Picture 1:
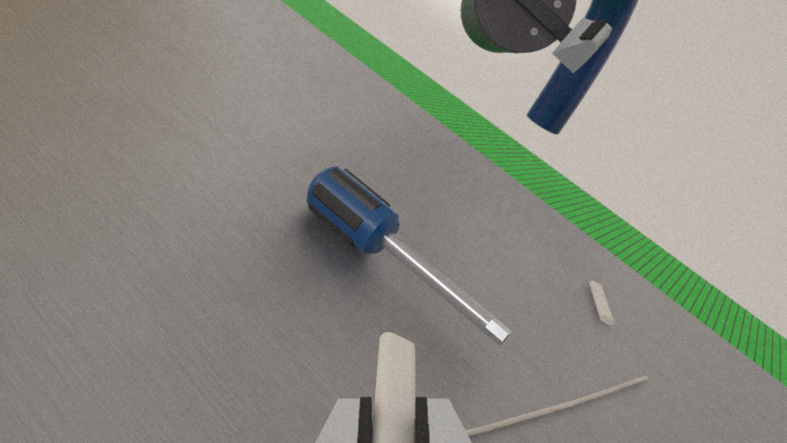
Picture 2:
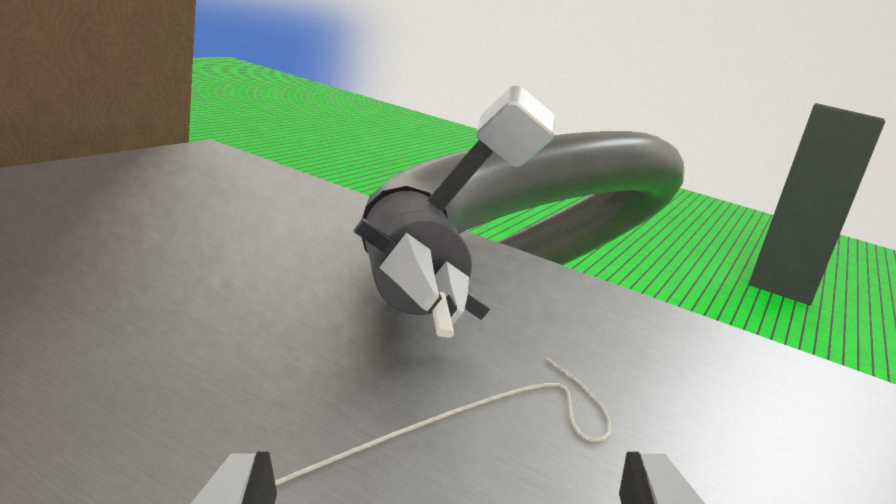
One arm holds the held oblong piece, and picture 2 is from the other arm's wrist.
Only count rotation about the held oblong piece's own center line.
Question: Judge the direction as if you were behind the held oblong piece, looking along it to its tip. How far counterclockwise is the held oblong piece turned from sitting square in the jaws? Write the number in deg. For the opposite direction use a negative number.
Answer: -29
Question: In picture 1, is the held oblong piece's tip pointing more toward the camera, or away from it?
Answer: away
